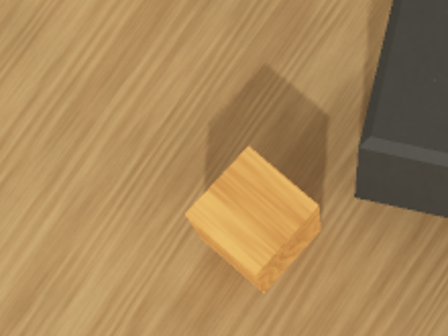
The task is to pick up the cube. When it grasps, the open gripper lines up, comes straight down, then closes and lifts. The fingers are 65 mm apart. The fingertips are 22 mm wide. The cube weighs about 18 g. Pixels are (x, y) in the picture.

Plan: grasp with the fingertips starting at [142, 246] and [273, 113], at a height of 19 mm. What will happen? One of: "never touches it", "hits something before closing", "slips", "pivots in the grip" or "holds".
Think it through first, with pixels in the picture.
Way in: clear.
The fingers overlap it by 12 mm from their tips.
Width at the pads: 30 mm
Once gripped, the pads press on it head-on.
Weight: about 18 g
Center of mass: [256, 222], 15 mm horizontally from the middle of where it's gripped
The pads can hold that.
Answer: holds
